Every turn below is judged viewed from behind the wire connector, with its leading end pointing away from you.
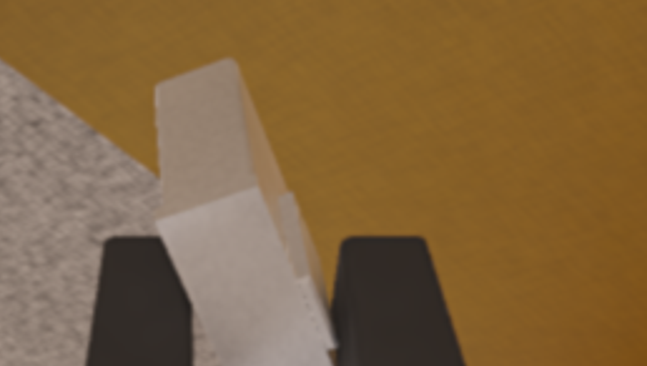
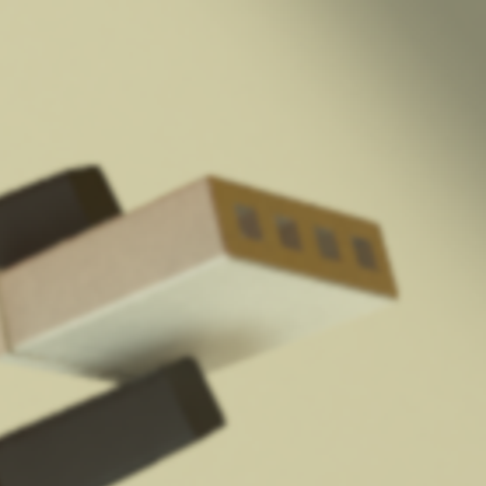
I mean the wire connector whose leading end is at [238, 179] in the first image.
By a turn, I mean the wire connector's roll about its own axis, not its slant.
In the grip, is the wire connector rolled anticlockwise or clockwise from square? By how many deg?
22° anticlockwise

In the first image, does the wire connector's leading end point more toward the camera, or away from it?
Away

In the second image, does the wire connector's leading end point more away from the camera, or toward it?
Toward

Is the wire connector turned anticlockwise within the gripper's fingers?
Yes
